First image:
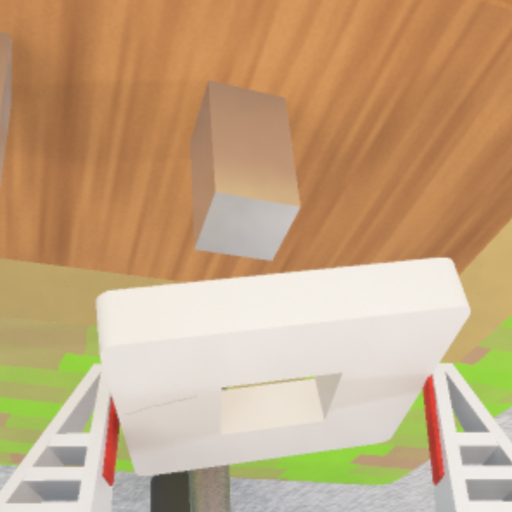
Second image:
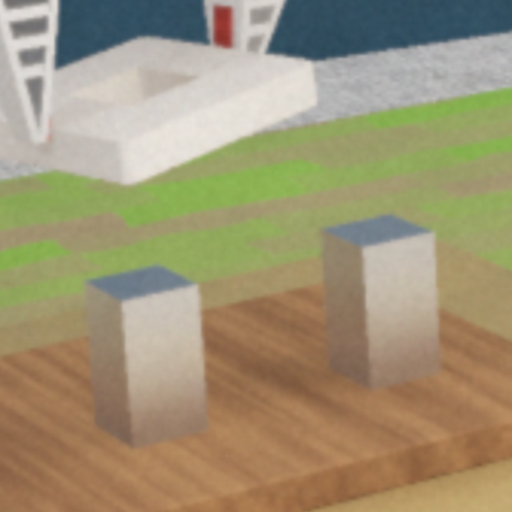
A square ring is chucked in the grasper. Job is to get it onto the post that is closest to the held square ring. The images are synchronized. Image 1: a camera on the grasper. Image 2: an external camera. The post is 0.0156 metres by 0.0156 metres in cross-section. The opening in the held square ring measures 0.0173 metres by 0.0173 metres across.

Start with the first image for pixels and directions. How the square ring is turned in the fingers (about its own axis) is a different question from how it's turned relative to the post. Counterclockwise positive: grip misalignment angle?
-5°

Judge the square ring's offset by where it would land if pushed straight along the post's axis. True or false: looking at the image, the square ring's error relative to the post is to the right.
True

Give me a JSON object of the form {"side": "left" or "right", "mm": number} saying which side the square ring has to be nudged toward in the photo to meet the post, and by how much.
{"side": "left", "mm": 2}

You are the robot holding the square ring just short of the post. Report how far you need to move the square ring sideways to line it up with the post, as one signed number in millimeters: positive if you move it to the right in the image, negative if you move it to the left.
-2 mm

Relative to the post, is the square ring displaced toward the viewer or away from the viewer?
Toward the viewer

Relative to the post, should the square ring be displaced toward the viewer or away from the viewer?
Away from the viewer

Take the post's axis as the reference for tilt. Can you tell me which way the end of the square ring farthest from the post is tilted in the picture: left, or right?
Right

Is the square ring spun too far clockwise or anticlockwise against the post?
anticlockwise

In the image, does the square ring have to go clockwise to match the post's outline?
Yes.

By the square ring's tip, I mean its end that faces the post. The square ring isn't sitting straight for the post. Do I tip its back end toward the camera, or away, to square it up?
Toward
